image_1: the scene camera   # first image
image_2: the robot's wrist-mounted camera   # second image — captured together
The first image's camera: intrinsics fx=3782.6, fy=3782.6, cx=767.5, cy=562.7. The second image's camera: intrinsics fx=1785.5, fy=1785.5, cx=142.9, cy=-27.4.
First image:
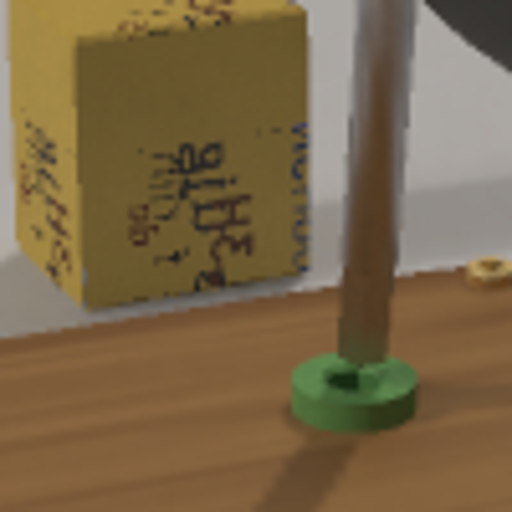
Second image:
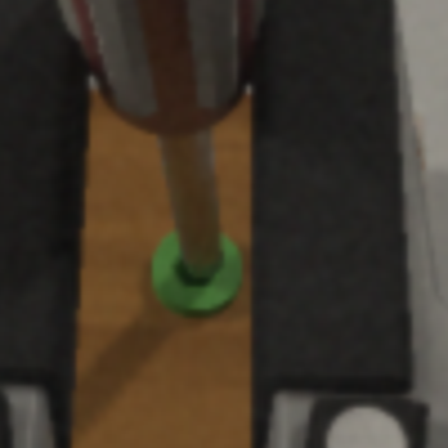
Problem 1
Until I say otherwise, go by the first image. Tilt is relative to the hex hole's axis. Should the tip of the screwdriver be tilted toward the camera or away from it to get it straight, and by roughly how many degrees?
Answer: Toward the camera, 13.1°

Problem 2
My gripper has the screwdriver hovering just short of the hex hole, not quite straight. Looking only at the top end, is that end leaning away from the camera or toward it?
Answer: Toward the camera.

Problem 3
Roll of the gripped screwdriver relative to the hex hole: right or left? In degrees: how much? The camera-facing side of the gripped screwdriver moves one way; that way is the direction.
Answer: Hard to tell from this view: probably between 17.0° left and 11.0° right. I'd look again from closer, or from another side.

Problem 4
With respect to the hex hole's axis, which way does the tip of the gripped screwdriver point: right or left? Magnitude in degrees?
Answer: Left, 3.0°

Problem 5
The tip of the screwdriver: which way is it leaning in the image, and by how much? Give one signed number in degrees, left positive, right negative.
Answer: 3.0°
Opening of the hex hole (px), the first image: (354, 377)
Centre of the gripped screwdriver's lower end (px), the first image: (362, 353)
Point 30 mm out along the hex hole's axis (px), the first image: (355, 45)
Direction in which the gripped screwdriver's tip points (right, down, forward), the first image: [-0.12, 0.76, 0.64]
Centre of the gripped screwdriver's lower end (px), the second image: (203, 261)
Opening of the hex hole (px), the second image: (197, 267)
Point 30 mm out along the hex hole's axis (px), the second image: (201, 151)
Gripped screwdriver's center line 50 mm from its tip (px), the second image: (188, 160)
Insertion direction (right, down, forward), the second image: [0.01, 0.54, 0.84]
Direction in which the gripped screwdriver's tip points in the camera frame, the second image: [0.06, 0.34, 0.94]
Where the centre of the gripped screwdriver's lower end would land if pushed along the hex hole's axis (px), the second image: (202, 268)
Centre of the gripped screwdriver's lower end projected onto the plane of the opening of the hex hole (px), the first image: (362, 377)

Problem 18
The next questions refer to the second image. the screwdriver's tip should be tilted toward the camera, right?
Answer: yes

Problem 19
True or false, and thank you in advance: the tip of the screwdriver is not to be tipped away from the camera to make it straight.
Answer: True
